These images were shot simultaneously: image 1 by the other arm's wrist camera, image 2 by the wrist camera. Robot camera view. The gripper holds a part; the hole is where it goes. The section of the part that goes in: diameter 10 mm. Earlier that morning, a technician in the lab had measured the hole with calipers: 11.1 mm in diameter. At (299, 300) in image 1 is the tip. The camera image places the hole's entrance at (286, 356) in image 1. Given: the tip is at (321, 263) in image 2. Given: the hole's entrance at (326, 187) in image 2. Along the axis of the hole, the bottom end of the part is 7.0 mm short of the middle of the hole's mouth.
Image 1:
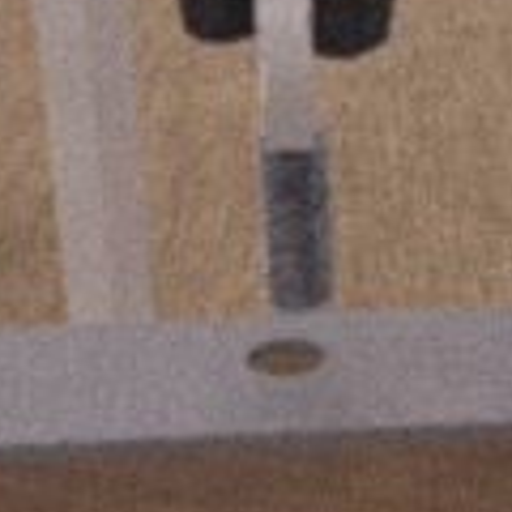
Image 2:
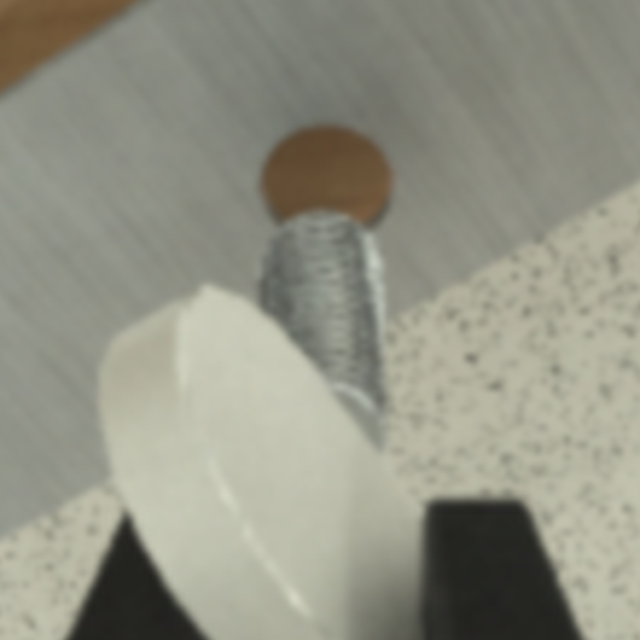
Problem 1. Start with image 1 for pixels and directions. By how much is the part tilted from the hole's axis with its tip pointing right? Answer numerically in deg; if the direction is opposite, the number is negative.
0.0
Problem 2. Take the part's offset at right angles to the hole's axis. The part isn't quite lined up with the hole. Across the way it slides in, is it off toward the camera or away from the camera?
away
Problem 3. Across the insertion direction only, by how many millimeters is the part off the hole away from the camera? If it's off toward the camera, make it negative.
+2.5 mm
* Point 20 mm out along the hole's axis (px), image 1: (278, 218)
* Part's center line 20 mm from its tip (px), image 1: (292, 160)
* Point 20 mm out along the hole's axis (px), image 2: (324, 312)
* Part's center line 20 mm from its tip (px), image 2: (318, 401)
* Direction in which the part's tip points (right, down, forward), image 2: [0.00, -0.61, 0.79]
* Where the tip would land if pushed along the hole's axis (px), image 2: (322, 221)
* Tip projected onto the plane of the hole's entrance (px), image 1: (301, 347)
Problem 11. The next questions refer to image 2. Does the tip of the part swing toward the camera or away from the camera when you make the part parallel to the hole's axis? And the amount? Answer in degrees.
0.0 degrees
